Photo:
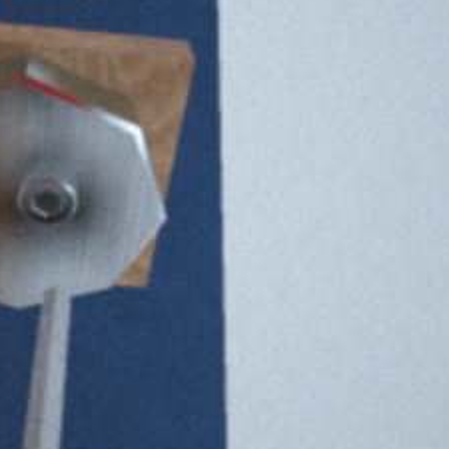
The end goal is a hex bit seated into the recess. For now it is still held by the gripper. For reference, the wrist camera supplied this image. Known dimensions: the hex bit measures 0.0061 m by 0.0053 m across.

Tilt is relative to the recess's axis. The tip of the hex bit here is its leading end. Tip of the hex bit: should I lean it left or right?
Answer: Left.
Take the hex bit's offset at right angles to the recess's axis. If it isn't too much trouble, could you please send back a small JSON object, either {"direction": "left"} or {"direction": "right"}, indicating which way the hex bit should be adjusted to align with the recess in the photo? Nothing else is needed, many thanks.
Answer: {"direction": "left"}
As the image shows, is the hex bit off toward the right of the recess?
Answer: Yes
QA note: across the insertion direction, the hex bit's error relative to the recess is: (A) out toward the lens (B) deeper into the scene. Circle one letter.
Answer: B
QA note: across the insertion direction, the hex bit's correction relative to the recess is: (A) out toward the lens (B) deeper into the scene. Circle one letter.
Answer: A
